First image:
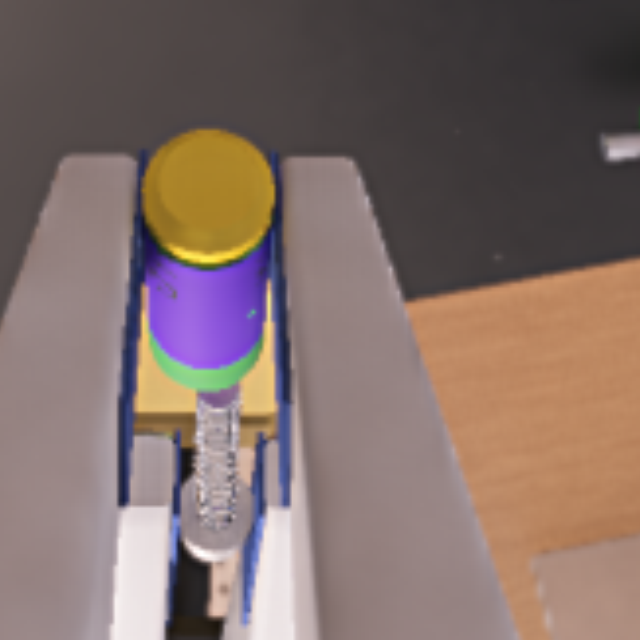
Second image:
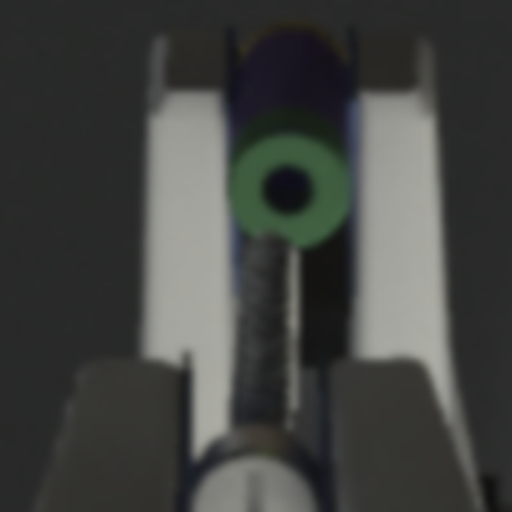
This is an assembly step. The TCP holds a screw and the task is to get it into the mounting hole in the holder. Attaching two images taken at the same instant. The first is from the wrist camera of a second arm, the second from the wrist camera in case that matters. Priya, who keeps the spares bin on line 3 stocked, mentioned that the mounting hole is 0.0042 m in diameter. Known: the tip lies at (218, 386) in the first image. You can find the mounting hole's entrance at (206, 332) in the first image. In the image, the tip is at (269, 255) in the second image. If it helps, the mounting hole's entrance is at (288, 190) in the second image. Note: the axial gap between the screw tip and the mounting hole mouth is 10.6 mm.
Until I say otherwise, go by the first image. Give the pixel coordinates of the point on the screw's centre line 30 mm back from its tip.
(215, 516)
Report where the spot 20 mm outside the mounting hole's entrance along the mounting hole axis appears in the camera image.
(205, 431)
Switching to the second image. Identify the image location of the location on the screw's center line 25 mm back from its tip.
(258, 455)
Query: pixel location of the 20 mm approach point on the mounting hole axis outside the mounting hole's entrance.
(282, 323)
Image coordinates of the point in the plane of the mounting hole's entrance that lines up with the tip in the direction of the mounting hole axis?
(273, 189)
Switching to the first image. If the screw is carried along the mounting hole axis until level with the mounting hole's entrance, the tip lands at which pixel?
(219, 332)
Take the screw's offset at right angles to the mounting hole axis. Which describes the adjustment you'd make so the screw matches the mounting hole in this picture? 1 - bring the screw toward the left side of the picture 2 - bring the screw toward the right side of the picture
1
